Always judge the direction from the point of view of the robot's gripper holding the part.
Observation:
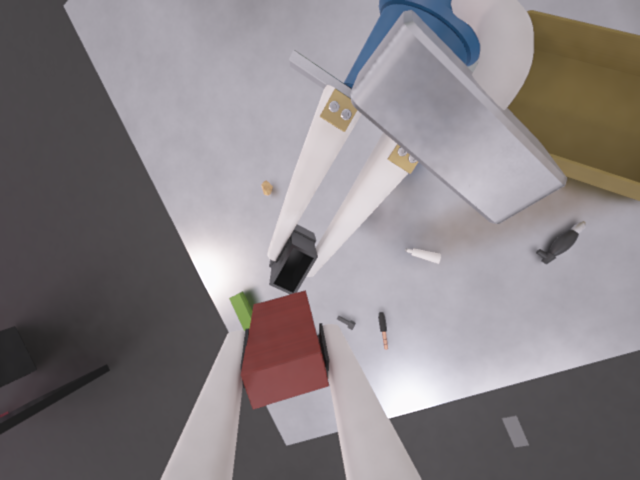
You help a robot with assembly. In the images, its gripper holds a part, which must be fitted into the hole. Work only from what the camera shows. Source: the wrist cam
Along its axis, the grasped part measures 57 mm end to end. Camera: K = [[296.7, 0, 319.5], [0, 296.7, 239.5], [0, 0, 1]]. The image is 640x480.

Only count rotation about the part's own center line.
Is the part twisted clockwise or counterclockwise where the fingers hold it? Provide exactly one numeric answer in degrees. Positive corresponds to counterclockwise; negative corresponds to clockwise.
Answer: 13

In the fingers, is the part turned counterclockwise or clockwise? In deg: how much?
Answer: Counterclockwise, 13°
